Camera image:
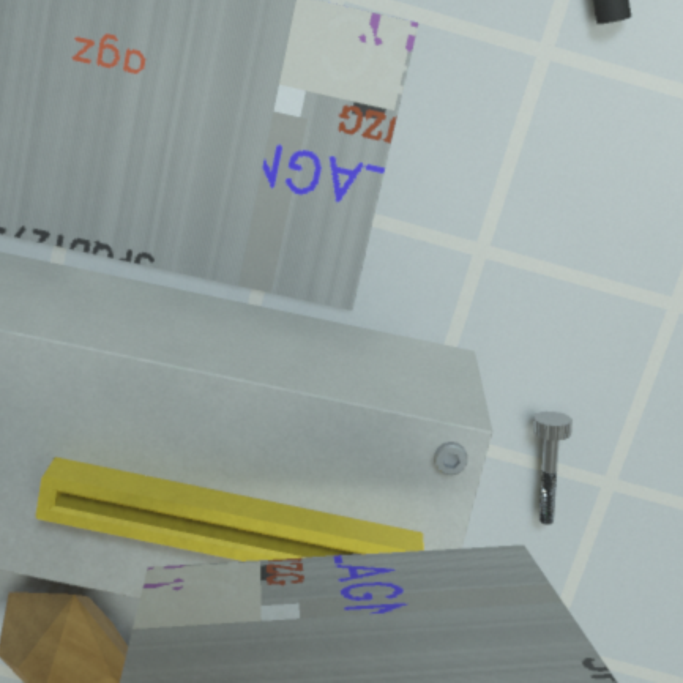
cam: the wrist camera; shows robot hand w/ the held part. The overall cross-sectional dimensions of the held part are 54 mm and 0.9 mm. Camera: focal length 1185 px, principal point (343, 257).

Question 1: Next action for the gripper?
Swing the held part's rear end 5° left and 10° to the far side, pivoting on its tip. Twist it 14° clockwise, as seen from its rear end. Shift the held part 16 mm left and 7 mm to the far side. Then slide it straight in.
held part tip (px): (338, 558)
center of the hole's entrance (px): (229, 536)
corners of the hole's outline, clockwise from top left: (55, 493), (405, 565), (402, 579), (53, 507)
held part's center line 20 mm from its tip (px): (349, 613)
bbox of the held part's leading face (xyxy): [157, 544, 514, 572]
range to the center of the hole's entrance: 19.0 cm
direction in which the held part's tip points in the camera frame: [-0.08, -0.10, 0.99]

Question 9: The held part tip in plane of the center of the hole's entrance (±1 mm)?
no
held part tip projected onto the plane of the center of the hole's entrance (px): (341, 513)
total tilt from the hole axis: 11°
